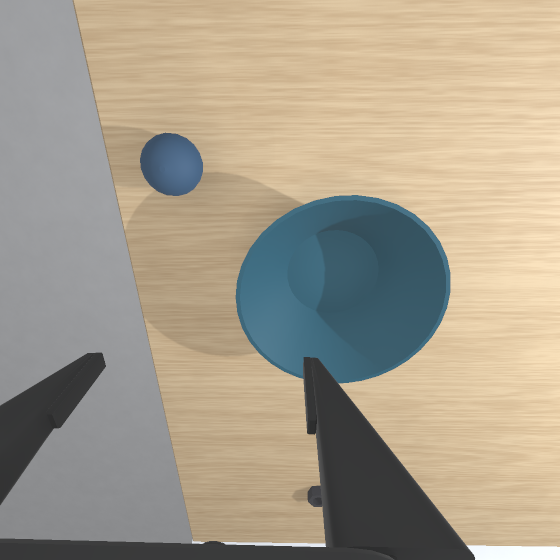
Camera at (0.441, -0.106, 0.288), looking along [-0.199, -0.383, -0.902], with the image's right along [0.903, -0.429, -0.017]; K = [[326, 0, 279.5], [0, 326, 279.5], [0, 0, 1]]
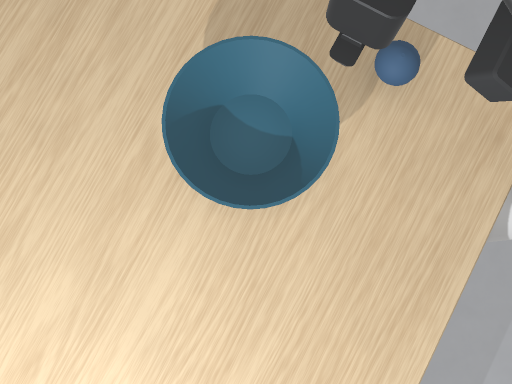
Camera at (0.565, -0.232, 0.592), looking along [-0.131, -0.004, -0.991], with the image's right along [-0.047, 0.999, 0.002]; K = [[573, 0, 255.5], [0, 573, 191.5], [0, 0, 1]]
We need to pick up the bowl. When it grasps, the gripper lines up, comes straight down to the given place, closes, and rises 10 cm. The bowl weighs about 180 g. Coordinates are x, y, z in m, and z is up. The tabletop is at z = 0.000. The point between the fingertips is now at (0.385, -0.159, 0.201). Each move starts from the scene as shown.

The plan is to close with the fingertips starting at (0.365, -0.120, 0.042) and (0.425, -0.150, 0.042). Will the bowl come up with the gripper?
No

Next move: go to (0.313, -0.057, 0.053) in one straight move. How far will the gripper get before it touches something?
All the way
